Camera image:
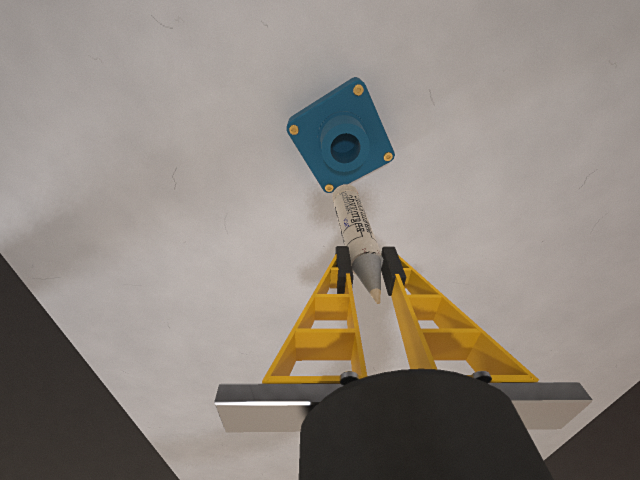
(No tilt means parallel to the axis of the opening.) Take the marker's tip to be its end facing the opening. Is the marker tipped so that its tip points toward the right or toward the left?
Its tip points toward the left.

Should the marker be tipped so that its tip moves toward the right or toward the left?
Its tip should move toward the right.

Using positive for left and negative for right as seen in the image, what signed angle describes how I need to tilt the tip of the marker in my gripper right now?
-3°

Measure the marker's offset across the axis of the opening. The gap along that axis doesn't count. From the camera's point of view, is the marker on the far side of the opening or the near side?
The far side

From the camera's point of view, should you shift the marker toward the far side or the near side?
The near side

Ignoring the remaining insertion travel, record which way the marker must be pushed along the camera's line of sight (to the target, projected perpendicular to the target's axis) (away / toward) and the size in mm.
Toward, 26.9 mm

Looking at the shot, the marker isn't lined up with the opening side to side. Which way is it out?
Left

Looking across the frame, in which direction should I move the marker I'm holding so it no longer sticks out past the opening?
To the right.

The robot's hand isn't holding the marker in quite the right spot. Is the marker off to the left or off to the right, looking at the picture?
It's off to the left.

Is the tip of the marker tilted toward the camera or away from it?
toward
